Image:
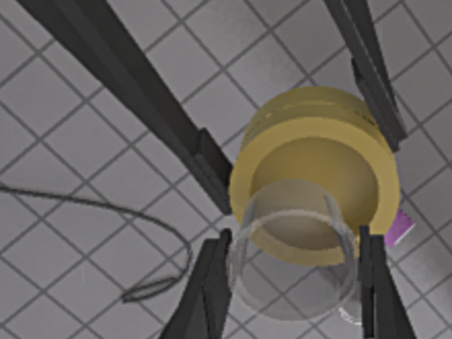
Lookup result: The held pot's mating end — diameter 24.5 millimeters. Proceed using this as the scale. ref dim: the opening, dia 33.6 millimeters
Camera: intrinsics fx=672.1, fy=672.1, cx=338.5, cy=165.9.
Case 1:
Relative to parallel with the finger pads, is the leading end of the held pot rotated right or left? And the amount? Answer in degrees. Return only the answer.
left, 5 degrees
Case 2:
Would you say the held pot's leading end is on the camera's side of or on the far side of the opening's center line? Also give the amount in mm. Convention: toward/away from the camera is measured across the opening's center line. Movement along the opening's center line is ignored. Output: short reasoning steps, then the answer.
Leading end at (292, 222), opening at (314, 196)
Gap along the axis ≈ 8.0 mm
Pushed straight in, it lands at (293, 206)
Its miss has a component of 11.9 px away from the camera
Scale that way ≈ 3.35 px/mm
Offset = 11.9 / 3.35 = 3.6 mm
Answer: far side, 3.6 mm
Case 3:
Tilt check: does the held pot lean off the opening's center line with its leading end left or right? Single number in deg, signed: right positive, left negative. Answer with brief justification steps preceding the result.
Leading end at (292, 222)
20 mm back along its center line: (294, 267)
If it were straight, that would be at (287, 268)
The difference has a component of 7.3 px right
At about 4.48 px/mm, that's 7.3 / 4.48 = 1.6 mm
Its back end leans asin(1.6 / 20) = 5° that way, so its leading end points left
Answer: -5
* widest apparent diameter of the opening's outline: 129 px
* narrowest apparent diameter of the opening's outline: 113 px
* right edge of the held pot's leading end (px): (340, 224)
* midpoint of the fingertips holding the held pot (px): (296, 251)
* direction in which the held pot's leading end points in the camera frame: [-0.09, -0.43, 0.90]
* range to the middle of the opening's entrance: 17.4 cm
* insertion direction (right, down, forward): [-0.01, -0.45, 0.90]
